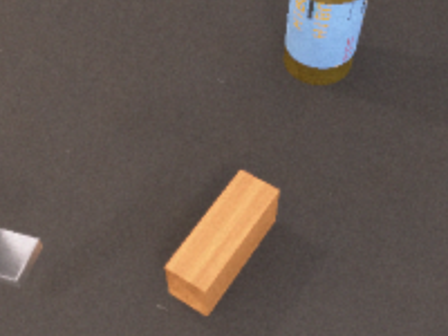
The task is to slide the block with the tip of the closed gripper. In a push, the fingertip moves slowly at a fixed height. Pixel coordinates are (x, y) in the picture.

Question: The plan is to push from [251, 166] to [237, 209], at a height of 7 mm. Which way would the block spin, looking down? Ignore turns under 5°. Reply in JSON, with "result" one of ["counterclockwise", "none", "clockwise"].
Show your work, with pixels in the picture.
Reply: In the picture, it goes mostly down.
The center of mass is at [224, 242]. Projected to the push's height, it's at [224, 249].
The push's line passes through the center of mass.
Pushing down, through the center of mass, slides it with almost no turn.
Answer: {"result": "none"}
